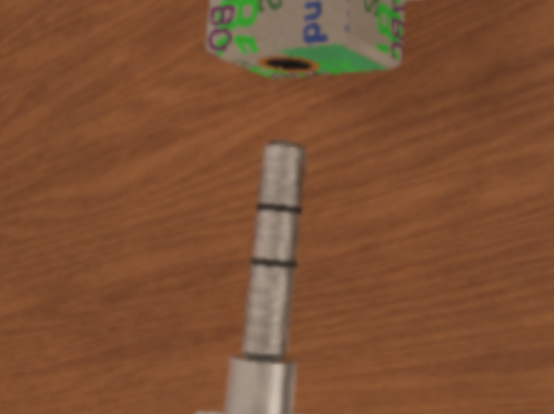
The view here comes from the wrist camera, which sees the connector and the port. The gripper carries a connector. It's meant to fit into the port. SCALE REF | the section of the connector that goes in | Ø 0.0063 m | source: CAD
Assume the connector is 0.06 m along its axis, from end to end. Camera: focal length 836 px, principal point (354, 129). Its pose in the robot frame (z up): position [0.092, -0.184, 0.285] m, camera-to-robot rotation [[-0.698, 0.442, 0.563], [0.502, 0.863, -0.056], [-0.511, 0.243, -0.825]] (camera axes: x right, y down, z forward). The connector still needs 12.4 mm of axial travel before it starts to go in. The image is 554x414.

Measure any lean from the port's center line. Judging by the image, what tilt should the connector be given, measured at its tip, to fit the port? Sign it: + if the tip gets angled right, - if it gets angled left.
-2°
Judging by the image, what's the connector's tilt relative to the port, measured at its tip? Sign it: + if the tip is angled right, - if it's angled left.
2°
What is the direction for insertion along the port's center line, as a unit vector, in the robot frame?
[-0.38, -0.83, -0.41]
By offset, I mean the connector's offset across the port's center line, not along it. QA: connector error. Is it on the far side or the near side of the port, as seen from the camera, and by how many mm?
Near side, 3.5 mm
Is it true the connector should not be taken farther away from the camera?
No
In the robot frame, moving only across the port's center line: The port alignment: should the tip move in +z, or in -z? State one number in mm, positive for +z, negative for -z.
-2.3
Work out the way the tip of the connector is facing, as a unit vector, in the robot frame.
[-0.41, -0.81, -0.41]
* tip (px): (286, 142)
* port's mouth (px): (288, 64)
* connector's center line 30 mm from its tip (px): (263, 358)
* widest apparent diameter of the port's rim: 47 px
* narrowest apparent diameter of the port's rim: 11 px
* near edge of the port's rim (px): (289, 58)
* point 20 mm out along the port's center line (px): (279, 197)
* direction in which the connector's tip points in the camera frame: [0.09, -0.98, 0.15]
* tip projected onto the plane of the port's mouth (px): (292, 58)
